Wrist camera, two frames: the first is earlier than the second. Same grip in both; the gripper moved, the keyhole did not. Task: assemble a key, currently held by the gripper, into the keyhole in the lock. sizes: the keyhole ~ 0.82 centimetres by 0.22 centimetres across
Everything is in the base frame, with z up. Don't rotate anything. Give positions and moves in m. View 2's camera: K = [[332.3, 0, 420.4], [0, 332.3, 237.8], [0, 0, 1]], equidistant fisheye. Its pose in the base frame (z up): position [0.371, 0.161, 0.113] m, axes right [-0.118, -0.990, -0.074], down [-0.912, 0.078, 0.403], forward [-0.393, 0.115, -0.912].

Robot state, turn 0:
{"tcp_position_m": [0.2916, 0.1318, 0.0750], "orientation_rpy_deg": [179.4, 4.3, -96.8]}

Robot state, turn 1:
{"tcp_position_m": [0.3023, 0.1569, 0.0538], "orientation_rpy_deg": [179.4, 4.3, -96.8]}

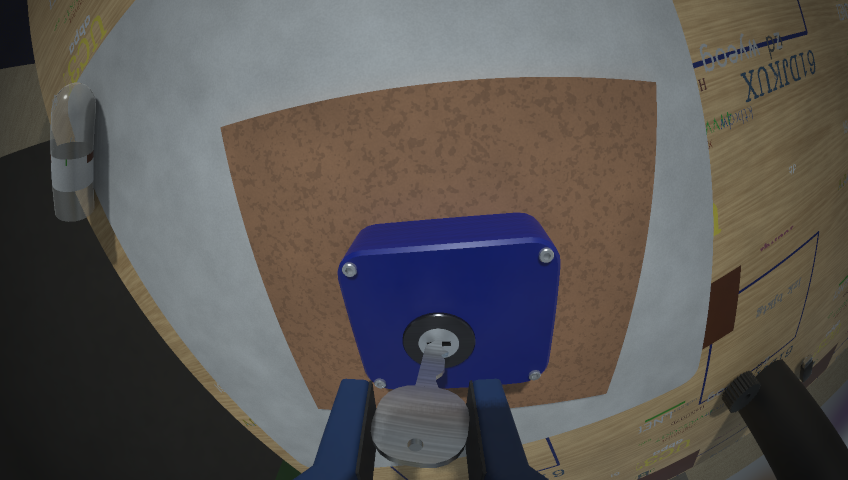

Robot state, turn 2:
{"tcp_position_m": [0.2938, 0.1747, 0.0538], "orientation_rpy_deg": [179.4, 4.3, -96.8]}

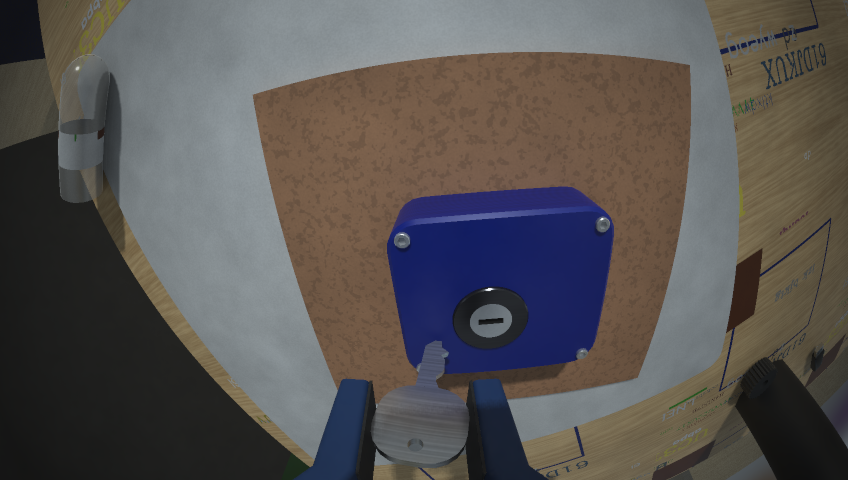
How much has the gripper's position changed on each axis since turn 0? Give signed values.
[0.0022, 0.0429, -0.0212]
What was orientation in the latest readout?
[179.4, 4.3, -96.8]
